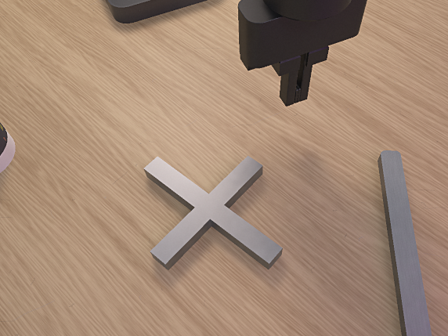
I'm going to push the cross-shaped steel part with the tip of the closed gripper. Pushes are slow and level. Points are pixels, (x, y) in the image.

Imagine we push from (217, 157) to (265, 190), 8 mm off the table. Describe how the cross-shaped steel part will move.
It slides, and turns clockwise by about 30° (seen from above).
